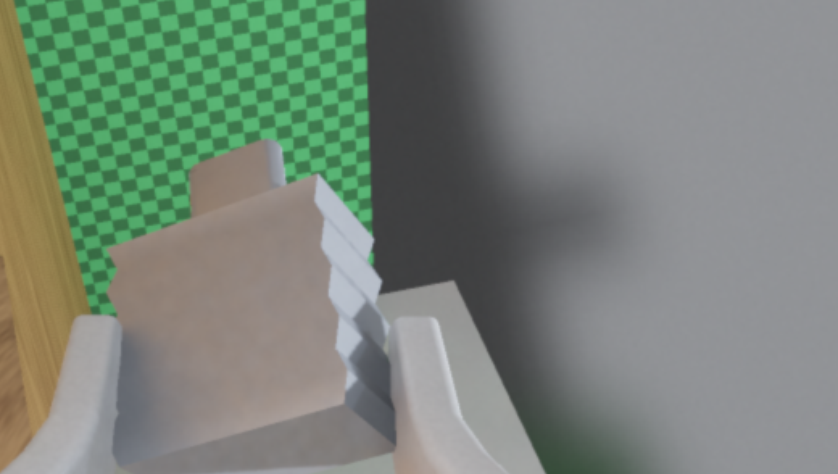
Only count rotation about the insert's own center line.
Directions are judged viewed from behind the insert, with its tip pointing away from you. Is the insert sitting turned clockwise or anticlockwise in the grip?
Anticlockwise

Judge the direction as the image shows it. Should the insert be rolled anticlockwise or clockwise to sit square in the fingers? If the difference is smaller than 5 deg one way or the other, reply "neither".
Clockwise

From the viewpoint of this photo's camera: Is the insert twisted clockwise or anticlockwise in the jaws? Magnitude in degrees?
27 deg anticlockwise

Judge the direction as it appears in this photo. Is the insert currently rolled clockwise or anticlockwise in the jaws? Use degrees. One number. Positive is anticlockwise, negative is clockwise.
27
